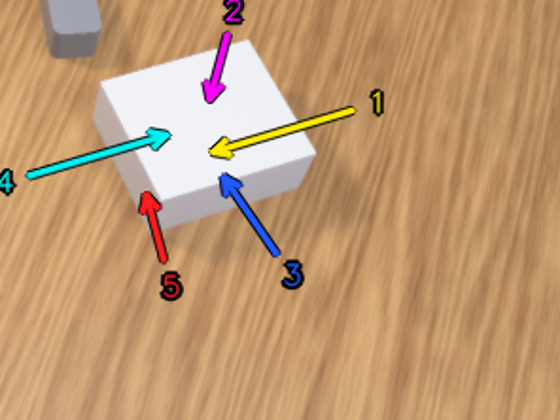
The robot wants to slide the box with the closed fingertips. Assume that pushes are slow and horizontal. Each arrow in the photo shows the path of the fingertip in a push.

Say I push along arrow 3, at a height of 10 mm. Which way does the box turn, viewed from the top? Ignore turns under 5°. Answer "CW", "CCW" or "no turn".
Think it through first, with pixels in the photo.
The push goes from (276, 253) to (223, 177).
In the photo, it goes mostly up.
The center of mass is at (199, 135). Projected to the push's height, it's at (198, 140).
The push's line passes through the center of mass.
Pushing up, through the center of mass, slides it with almost no turn.
Answer: no turn
